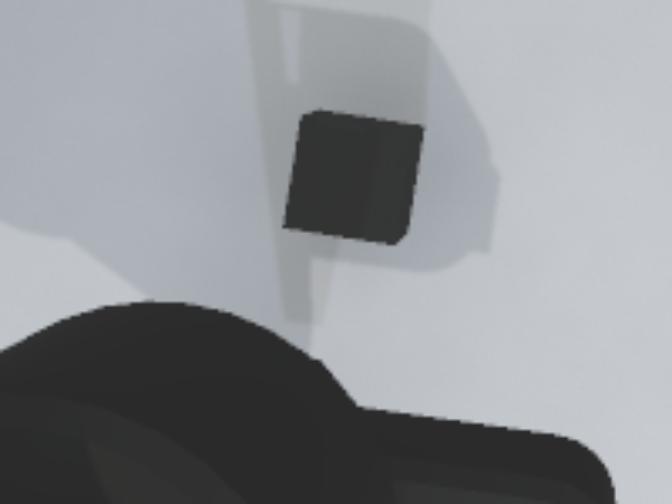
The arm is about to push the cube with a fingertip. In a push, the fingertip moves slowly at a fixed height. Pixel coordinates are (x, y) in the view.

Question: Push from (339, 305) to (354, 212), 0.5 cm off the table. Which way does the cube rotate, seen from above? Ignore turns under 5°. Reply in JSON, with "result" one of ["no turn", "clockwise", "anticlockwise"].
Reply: {"result": "no turn"}

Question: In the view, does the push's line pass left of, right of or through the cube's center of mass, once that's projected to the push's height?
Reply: Through it

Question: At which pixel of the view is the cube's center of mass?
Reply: (356, 175)
